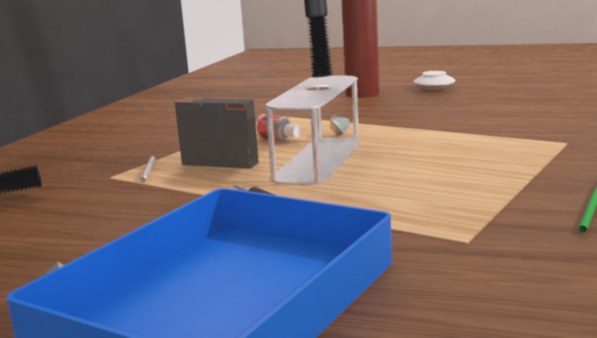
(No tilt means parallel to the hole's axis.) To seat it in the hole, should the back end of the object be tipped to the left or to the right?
right
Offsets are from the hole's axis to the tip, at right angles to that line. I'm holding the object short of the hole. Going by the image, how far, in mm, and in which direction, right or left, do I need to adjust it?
4.5 mm, left
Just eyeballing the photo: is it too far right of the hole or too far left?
It's too far right.
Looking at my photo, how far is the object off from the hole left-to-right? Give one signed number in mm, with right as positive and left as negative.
+4.5 mm
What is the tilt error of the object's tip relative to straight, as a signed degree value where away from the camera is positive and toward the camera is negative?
-4°
